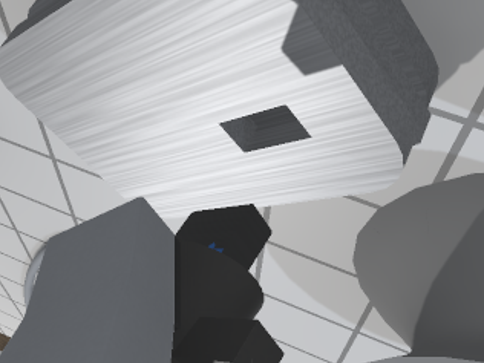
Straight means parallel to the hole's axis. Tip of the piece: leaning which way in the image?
Right

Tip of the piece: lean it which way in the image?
Left

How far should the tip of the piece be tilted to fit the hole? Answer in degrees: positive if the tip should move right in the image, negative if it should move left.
-6.1°

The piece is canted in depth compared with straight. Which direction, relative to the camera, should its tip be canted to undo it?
Toward the camera

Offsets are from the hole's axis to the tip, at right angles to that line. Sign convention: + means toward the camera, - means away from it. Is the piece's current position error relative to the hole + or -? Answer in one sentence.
The error is +.

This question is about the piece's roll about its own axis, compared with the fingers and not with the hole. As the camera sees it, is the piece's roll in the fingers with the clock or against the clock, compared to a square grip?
against the clock

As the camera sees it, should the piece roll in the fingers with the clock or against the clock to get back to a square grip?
with the clock

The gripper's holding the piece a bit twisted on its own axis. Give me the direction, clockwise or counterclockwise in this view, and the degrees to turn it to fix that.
Clockwise, 9.5°

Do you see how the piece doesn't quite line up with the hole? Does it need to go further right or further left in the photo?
It needs to go further left.
